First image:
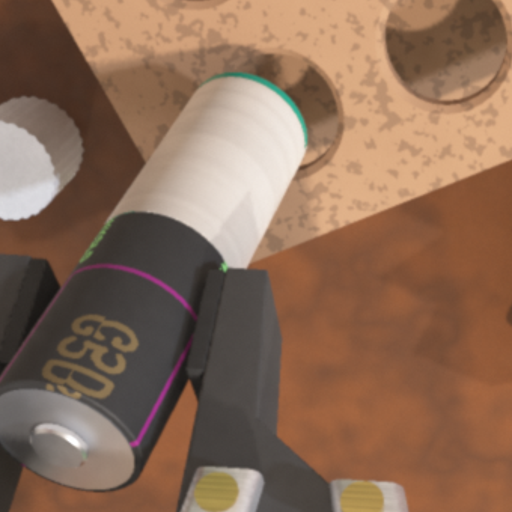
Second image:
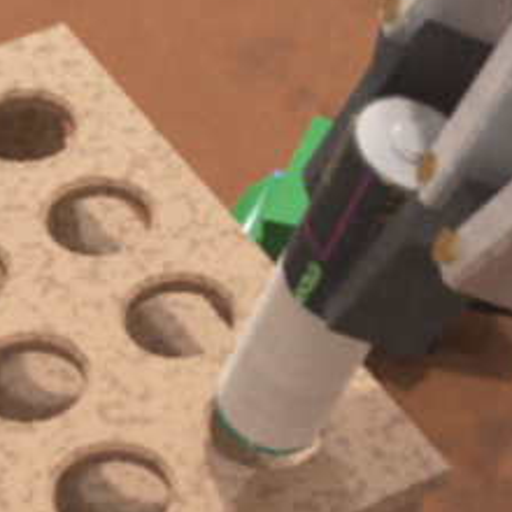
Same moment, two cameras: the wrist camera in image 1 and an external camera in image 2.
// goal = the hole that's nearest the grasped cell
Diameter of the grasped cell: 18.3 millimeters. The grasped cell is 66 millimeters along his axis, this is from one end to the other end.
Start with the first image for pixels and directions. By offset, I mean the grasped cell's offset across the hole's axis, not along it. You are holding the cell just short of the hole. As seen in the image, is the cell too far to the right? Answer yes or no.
No
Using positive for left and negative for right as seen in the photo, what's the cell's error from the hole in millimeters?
+3 mm
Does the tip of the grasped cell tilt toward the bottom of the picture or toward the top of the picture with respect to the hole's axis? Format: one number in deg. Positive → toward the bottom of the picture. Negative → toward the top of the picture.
-16
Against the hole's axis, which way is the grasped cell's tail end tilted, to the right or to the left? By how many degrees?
9 deg left
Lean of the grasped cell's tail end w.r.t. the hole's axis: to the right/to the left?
Left
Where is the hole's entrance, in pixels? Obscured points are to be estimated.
(277, 116)
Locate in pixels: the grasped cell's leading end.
(249, 126)
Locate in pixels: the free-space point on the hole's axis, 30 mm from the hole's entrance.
(235, 178)
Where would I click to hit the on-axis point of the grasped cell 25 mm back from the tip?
(191, 224)
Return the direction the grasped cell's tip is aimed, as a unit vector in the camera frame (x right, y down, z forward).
[0.19, -0.72, 0.67]
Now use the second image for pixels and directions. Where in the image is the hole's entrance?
(266, 421)
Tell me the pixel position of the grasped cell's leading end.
(268, 408)
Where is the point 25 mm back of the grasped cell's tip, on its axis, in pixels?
(318, 315)
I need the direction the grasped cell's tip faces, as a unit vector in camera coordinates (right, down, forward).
[-0.31, 0.57, 0.76]
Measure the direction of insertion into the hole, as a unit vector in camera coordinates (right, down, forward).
[-0.02, 0.68, 0.73]
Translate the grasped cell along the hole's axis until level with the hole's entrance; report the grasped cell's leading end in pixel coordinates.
(267, 435)
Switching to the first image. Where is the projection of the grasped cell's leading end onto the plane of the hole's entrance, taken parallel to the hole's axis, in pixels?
(258, 114)
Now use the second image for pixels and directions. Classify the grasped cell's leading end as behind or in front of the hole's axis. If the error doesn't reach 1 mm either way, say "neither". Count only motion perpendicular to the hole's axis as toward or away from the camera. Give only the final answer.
In front
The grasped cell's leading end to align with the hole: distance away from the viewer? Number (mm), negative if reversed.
3
